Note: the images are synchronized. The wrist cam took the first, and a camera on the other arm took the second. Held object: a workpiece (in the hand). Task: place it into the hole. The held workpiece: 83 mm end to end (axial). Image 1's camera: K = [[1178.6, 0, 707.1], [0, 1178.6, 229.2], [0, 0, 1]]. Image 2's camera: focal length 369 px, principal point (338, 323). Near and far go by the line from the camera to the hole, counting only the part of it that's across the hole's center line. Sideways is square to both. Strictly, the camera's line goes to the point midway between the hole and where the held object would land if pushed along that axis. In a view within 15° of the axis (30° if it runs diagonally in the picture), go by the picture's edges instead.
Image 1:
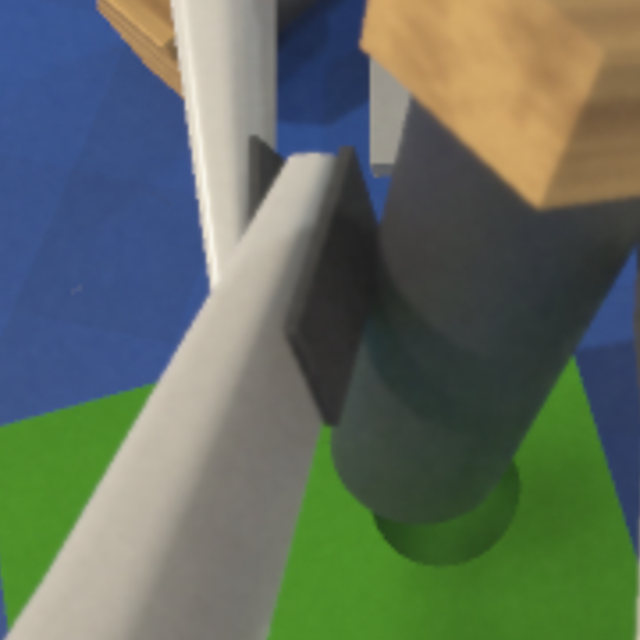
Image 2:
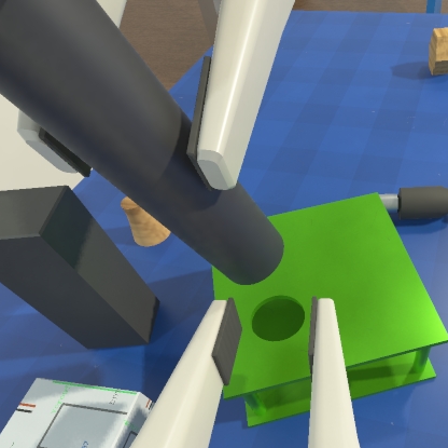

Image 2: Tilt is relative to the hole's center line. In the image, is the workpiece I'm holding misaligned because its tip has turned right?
Yes
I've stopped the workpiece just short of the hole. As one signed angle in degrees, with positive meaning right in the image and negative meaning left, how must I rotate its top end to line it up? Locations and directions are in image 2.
17.2°
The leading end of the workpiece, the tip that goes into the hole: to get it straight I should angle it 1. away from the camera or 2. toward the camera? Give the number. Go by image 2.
2
